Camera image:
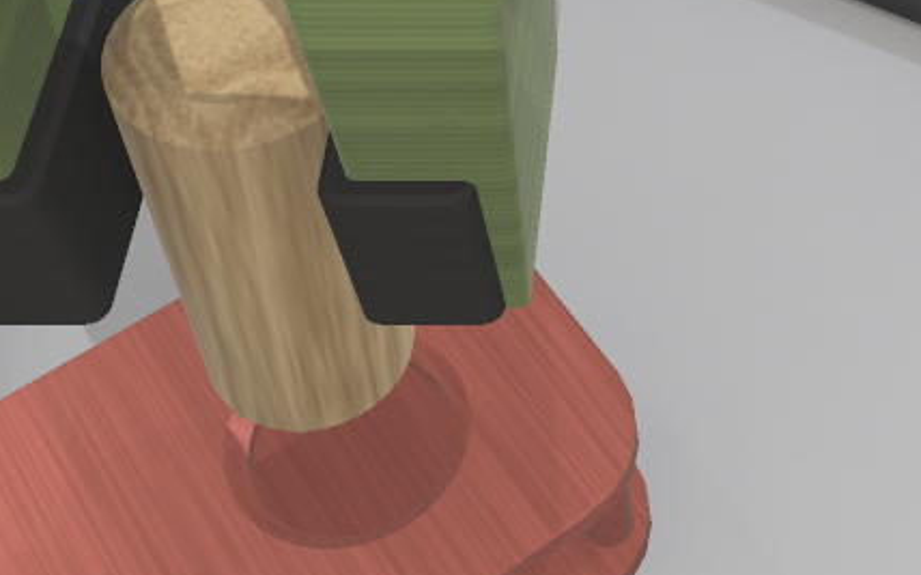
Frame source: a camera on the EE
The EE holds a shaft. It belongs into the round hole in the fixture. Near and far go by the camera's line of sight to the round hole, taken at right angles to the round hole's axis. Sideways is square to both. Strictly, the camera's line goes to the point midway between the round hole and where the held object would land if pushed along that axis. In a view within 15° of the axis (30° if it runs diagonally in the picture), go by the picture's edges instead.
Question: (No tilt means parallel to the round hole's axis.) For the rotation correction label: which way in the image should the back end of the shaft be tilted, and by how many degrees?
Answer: Left, 5°

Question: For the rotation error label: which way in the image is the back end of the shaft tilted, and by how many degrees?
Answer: Right, 5°

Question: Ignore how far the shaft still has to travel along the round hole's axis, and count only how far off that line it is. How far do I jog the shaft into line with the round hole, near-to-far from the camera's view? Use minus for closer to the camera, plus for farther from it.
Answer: -1.1 mm

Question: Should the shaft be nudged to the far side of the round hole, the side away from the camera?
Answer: No
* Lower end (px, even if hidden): (314, 353)
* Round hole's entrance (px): (347, 432)
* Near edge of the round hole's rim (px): (385, 516)
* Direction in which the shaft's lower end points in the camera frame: [-0.08, 0.63, 0.77]

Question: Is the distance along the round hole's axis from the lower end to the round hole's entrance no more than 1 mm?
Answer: No
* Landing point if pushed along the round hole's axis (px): (345, 422)
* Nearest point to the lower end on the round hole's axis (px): (317, 364)
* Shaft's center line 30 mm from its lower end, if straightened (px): (215, 130)
